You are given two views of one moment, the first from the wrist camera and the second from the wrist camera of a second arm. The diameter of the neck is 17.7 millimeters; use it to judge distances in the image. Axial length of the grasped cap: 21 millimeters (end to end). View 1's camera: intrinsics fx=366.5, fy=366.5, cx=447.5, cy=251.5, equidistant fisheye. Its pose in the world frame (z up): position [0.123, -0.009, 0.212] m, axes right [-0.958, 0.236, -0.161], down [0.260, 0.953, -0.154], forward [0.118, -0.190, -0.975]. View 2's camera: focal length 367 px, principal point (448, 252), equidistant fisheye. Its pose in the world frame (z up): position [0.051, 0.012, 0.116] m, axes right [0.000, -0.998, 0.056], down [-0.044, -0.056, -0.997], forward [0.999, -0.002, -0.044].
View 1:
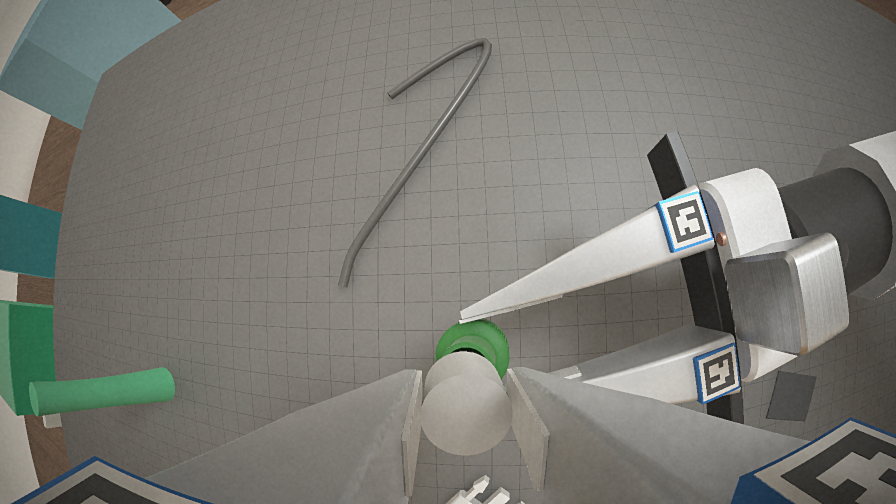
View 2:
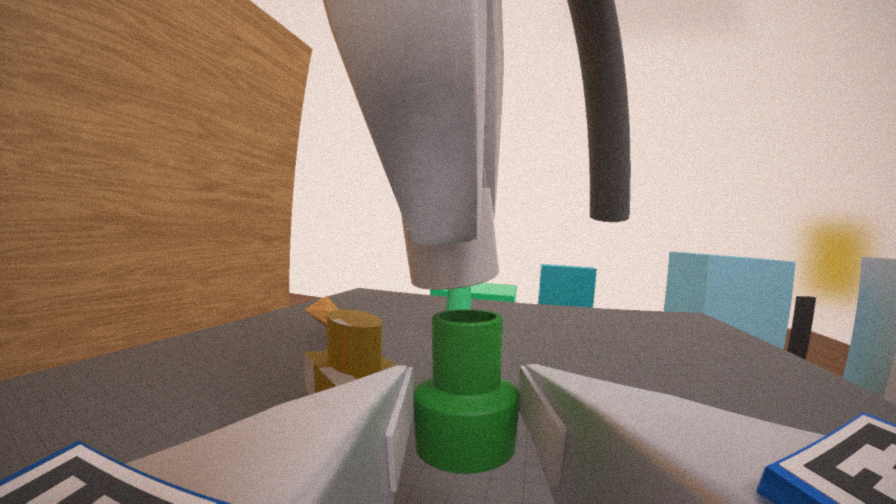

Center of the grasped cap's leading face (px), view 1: (462, 387)
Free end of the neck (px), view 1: (466, 369)
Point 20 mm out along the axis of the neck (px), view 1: (458, 385)
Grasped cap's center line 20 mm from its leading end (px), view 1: (466, 415)
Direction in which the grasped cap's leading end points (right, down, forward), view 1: [-0.01, 0.01, 1.00]
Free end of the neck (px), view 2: (467, 316)
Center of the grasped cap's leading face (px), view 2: (455, 276)
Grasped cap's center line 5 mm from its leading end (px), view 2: (452, 257)
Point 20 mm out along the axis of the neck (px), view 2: (467, 235)
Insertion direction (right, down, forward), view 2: [0.00, 1.00, 0.04]
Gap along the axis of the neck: 10 mm
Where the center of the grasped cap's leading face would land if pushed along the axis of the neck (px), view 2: (455, 315)
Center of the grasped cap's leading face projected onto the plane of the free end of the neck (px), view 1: (466, 379)
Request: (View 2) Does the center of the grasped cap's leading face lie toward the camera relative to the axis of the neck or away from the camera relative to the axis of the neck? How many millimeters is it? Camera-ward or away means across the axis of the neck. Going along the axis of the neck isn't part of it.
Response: Away, 1 mm
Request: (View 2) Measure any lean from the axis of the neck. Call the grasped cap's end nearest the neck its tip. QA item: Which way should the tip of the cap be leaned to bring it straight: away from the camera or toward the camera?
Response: The tip should be leaned 8° toward the camera.
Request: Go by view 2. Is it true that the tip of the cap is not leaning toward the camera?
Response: Yes
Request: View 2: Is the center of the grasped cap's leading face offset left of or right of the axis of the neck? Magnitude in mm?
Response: Left, 3 mm
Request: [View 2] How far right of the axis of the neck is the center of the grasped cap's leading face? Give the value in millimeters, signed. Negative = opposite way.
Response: -3
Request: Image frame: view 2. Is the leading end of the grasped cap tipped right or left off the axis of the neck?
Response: Right
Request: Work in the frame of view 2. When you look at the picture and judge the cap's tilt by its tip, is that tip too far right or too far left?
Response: The tip is too far right.
